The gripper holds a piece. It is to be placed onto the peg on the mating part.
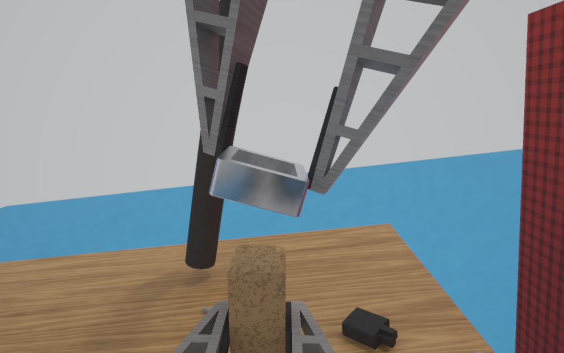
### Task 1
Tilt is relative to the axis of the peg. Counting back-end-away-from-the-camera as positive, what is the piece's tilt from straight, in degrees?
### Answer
-2 degrees
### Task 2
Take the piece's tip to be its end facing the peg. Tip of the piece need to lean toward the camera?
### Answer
Yes
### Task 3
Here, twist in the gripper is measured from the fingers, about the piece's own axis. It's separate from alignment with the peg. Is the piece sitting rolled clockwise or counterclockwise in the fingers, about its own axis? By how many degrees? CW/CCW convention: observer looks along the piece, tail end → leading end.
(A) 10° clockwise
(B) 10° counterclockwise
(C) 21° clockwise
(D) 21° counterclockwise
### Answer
D
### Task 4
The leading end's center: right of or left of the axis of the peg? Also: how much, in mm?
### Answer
left, 0.2 mm
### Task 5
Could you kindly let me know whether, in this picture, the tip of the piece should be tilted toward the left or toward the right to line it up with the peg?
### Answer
The tip should be tilted toward the right.
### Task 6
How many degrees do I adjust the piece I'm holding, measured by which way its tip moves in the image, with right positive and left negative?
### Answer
15°
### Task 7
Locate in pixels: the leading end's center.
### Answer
(257, 193)
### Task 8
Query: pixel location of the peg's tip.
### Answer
(258, 254)
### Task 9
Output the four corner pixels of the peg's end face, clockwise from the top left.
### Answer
(239, 245), (280, 245), (280, 264), (233, 264)
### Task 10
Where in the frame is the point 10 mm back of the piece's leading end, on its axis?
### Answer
(264, 167)
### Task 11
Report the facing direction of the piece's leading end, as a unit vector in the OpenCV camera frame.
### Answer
[-0.26, 0.94, 0.21]
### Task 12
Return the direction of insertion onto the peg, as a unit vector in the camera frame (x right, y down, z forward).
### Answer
[0.00, 0.98, 0.21]
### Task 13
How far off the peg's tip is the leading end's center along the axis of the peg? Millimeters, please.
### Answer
24.5 mm
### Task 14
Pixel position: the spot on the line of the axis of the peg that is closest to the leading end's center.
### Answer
(257, 192)
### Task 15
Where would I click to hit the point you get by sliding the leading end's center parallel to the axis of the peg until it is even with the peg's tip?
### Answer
(258, 256)
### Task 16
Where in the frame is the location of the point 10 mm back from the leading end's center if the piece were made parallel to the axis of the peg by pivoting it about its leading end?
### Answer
(256, 166)
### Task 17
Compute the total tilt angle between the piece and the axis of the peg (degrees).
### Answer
15°
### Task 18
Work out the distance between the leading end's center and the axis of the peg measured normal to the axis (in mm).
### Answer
2.0 mm
